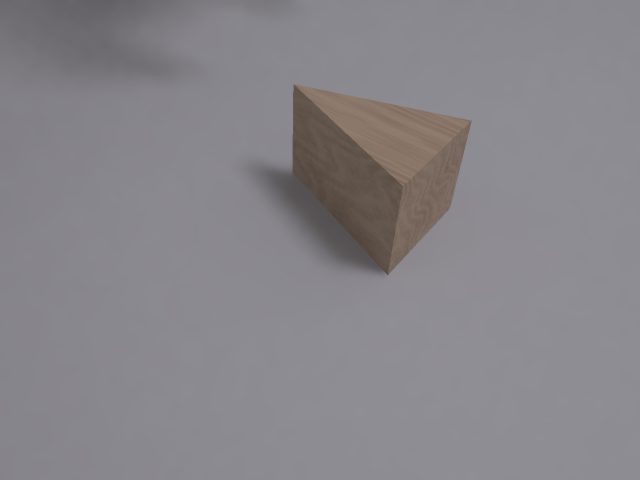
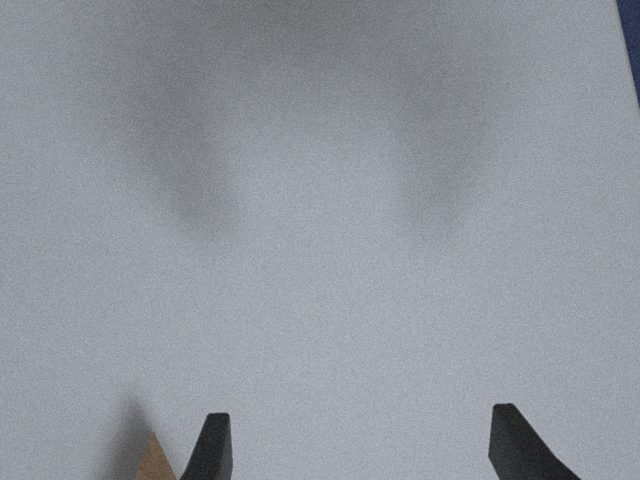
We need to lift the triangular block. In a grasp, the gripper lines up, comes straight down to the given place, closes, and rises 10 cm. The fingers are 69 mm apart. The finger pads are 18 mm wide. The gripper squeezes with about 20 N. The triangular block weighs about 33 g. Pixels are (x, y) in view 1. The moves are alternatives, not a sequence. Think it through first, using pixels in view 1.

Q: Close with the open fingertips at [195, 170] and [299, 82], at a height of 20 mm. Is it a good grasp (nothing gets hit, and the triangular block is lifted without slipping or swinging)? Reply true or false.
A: Way in: clear.
Between the pads: nothing. They close 8 mm to the side of it.
Answer: false

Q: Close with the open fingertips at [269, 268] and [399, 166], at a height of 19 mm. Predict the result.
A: Way in: a finger hits the triangular block at [430, 125].
Answer: A finger hits the triangular block on the way in.

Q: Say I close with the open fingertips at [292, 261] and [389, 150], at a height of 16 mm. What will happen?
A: Way in: clear.
The fingers overlap it by 25 mm from their tips.
Width at the pads: 31 mm
Once gripped, the pads press on it about 20° from head-on.
Weight: about 33 g
Center of mass: [380, 174], 6 mm horizontally from the middle of where it's gripped
The pads can hold that.
Answer: It's held firmly, and lifts cleanly.

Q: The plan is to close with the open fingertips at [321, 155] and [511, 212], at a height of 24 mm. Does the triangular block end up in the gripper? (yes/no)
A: Way in: a finger hits the triangular block at [331, 102].
Answer: no
